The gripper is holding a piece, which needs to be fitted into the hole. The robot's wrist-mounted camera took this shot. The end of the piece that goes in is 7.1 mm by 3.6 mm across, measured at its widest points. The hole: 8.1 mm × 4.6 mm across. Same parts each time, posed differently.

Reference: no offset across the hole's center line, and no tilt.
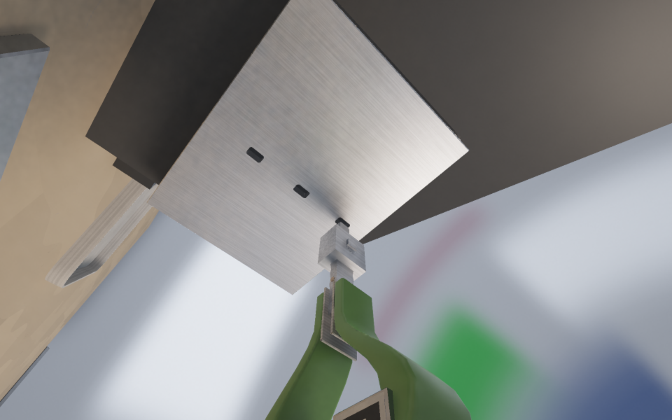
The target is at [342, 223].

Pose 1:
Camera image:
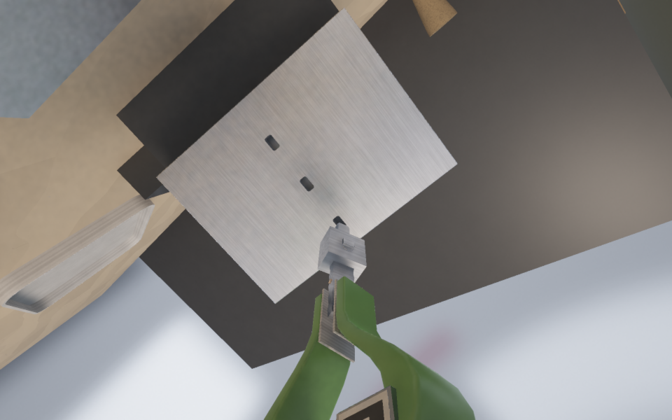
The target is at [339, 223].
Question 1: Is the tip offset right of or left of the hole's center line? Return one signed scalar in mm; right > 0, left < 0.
1.3
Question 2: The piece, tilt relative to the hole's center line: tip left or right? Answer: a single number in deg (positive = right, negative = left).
3
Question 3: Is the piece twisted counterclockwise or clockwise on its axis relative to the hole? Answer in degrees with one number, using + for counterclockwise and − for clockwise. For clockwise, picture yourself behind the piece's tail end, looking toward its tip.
25
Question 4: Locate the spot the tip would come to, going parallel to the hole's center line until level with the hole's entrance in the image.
[342, 221]
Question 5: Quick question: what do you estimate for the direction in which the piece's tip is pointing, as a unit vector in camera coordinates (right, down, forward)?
[0.02, -0.53, 0.85]

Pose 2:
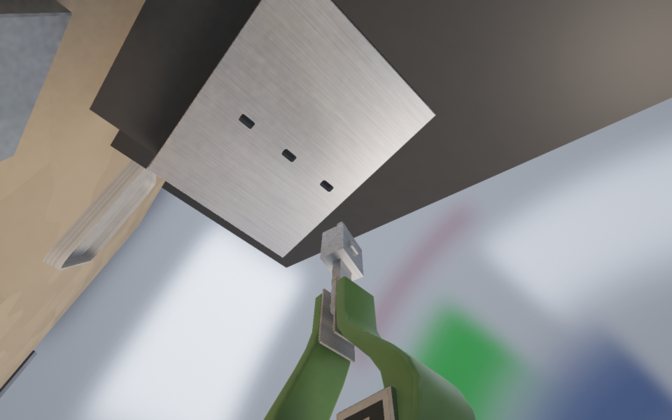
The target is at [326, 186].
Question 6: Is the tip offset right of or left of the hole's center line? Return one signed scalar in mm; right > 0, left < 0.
8.6
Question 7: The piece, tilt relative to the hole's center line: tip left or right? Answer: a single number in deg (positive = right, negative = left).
2
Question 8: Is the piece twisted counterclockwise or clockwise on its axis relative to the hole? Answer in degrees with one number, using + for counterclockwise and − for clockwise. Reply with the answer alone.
-17
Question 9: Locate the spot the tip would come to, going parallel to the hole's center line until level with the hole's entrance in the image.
[341, 198]
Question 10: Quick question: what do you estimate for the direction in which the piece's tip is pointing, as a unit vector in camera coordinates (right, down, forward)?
[0.02, -0.53, 0.85]
